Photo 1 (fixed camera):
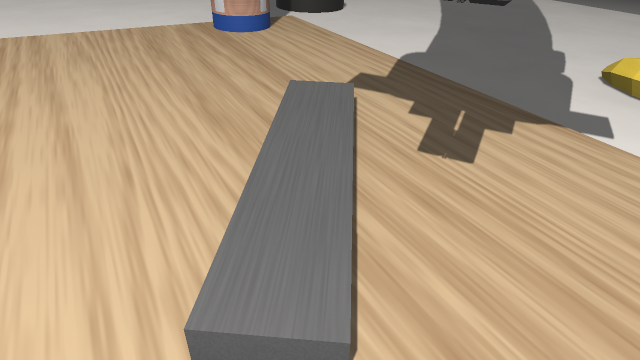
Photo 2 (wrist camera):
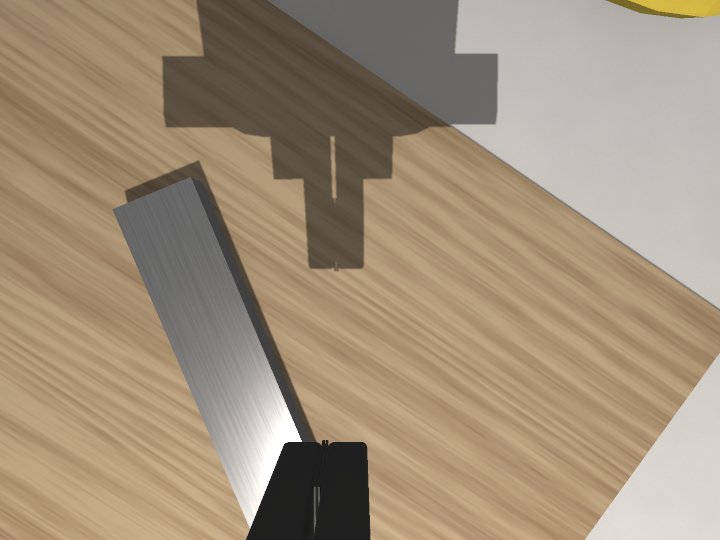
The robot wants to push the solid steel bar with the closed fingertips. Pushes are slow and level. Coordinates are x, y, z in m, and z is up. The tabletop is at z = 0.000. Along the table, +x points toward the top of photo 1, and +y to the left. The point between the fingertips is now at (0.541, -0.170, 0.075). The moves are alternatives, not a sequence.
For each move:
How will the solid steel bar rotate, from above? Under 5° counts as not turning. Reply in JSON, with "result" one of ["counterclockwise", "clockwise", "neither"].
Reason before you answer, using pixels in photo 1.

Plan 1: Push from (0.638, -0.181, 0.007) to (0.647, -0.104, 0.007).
Center of mass: (306, 164)
Path: (404, 104) to (271, 94)
Looking along the push, its line passes 0.075 m right of the center of mass.
Pushing on the right turns it counterclockwise.
Answer: {"result": "counterclockwise"}

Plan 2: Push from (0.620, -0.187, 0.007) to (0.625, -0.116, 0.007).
Center of mass: (306, 164)
Path: (423, 116) to (289, 108)
Looking along the push, its line passes 0.056 m right of the center of mass.
Pushing on the right turns it counterclockwise.
Answer: {"result": "counterclockwise"}

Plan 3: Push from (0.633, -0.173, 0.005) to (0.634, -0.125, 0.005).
Center of mass: (306, 164)
Path: (392, 108) to (305, 105)
Looking along the push, its line passes 0.065 m right of the center of mass.
Pushing on the right turns it counterclockwise.
Answer: {"result": "counterclockwise"}

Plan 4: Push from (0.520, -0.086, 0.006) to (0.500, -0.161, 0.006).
Center of mass: (306, 164)
Path: (170, 242) to (423, 295)
Looking along the push, its line passes 0.058 m right of the center of mass.
Pushing on the right turns it counterclockwise.
Answer: {"result": "counterclockwise"}

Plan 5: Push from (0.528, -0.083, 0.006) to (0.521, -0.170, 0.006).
Center of mass: (306, 164)
Path: (170, 224) to (435, 243)
Looking along the push, its line passes 0.044 m right of the center of mass.
Pushing on the right turns it counterclockwise.
Answer: {"result": "counterclockwise"}
